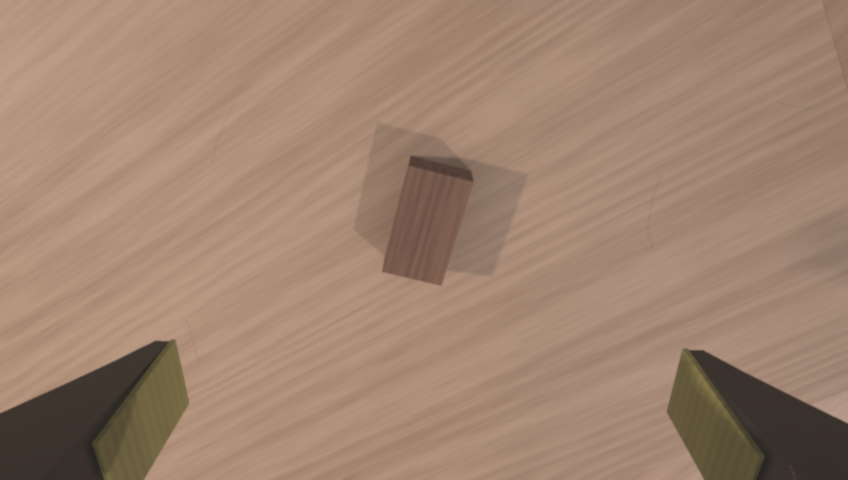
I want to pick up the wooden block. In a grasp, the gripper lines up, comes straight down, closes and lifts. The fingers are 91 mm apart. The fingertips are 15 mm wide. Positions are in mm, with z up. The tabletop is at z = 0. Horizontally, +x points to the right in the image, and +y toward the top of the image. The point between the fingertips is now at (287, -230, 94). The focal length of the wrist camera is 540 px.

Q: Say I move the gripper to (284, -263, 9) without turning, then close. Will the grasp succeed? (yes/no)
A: no

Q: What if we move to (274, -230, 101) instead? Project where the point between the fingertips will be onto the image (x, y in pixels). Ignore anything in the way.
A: (350, 400)

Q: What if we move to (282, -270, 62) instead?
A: (409, 418)
